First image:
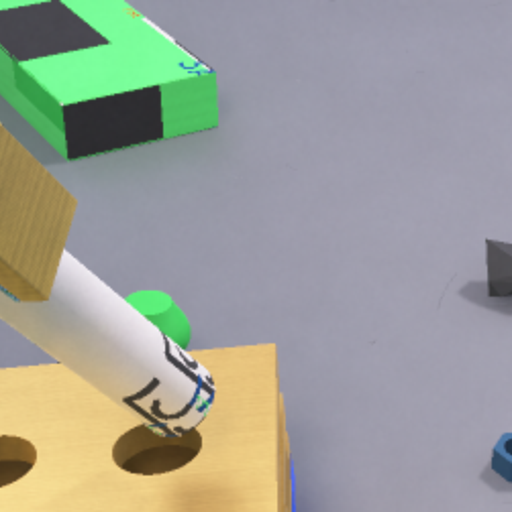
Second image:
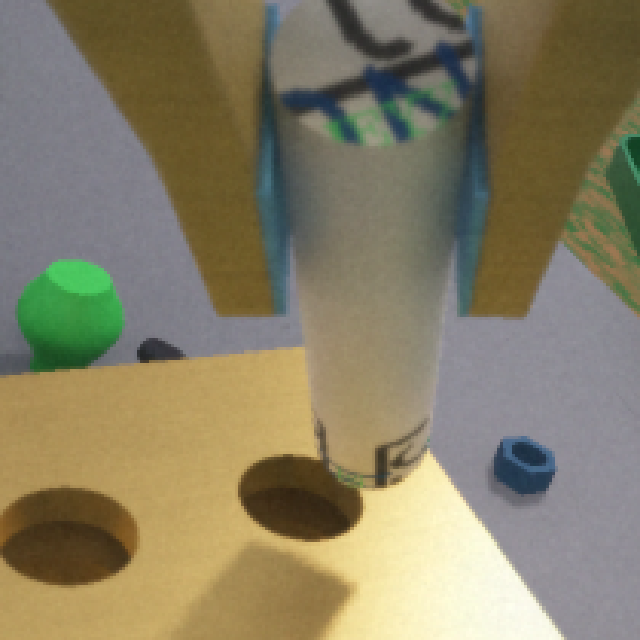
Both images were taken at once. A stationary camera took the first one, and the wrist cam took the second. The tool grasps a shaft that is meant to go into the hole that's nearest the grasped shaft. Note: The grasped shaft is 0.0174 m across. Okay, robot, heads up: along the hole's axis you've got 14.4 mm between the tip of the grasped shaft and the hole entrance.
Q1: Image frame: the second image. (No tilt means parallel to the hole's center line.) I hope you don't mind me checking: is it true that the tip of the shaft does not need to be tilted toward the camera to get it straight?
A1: No
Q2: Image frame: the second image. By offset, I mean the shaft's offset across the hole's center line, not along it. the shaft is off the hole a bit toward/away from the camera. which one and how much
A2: away, 1.2 mm
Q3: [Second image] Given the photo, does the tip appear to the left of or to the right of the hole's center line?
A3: right
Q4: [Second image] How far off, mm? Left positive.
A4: -8.1 mm
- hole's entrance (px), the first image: (157, 447)
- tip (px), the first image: (179, 400)
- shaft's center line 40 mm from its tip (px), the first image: (67, 311)
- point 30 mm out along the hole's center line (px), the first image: (133, 333)
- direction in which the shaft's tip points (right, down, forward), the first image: [0.44, 0.38, 0.82]
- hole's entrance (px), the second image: (301, 496)
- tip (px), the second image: (372, 435)
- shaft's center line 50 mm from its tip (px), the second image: (372, 282)
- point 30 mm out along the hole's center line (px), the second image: (339, 342)
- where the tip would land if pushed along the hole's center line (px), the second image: (352, 504)
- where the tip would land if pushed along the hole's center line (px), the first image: (189, 453)
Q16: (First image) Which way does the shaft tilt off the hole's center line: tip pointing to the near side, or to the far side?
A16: far side
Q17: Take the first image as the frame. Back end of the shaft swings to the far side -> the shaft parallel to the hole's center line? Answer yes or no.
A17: yes
